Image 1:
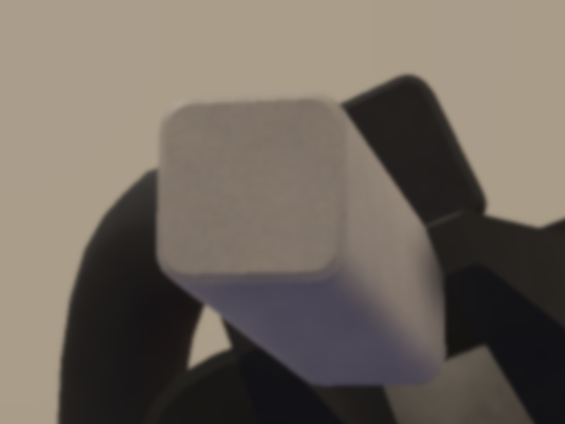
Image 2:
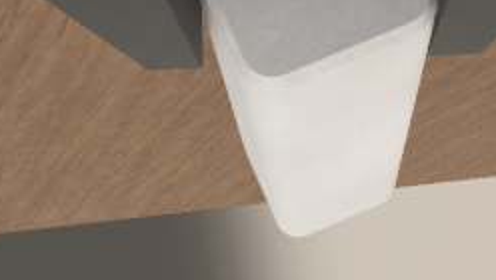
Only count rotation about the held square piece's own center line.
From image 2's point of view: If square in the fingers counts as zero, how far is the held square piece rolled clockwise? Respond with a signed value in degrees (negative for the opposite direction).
-21

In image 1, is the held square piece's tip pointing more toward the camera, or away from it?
toward

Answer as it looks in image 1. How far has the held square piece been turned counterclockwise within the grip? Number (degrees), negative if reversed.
-21
